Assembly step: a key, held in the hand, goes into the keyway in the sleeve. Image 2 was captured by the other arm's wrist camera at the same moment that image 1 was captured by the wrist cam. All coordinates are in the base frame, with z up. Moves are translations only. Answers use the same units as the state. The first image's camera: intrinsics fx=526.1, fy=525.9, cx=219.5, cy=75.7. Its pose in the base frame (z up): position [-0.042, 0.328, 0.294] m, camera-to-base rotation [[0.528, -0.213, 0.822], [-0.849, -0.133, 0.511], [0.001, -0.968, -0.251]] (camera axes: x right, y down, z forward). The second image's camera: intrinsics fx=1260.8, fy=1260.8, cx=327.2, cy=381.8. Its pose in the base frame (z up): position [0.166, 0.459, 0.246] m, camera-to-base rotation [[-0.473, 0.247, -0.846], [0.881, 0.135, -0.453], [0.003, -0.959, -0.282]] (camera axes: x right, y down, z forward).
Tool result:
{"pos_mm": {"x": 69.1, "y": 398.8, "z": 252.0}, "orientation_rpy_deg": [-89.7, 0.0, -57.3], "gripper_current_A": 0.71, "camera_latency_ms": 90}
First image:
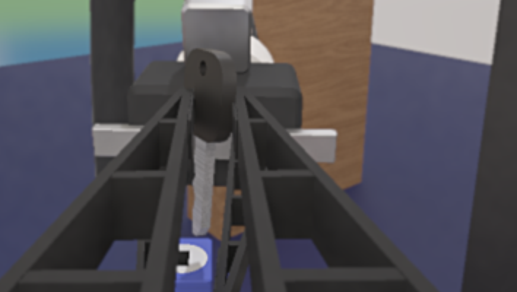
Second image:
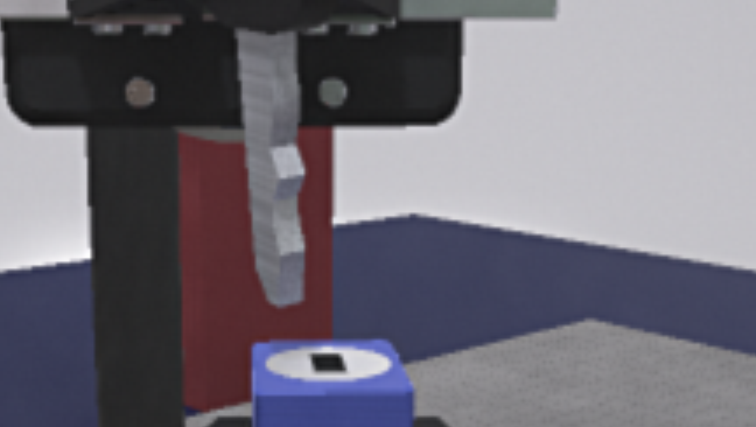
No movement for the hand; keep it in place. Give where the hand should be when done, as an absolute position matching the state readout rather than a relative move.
{"x": 69.1, "y": 398.8, "z": 252.0}
